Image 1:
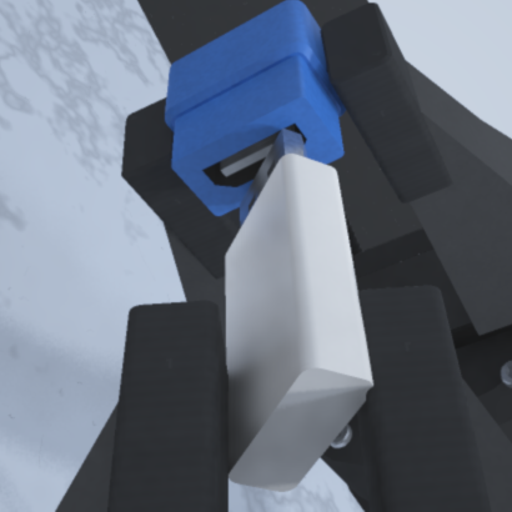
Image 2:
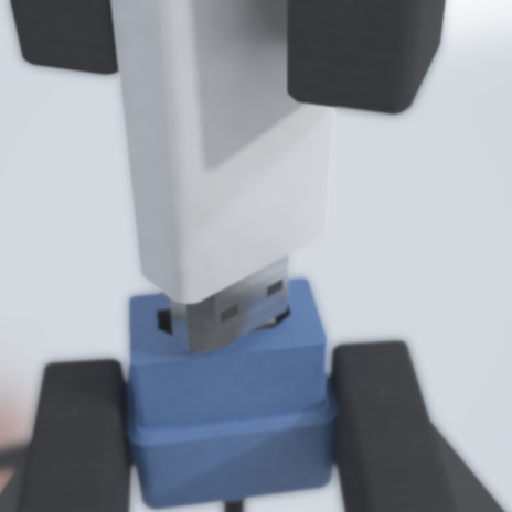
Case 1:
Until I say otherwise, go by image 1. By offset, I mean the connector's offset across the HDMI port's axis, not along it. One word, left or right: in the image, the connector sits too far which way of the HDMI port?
right

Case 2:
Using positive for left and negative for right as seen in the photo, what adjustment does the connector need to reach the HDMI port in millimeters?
+2.3 mm

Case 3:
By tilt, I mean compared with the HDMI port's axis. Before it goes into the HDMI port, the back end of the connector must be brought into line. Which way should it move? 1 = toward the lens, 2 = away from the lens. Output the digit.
2

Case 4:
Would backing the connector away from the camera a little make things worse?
Yes

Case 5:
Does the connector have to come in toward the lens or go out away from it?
in

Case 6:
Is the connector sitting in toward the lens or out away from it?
out

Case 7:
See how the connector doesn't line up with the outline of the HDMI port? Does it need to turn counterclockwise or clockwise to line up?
clockwise
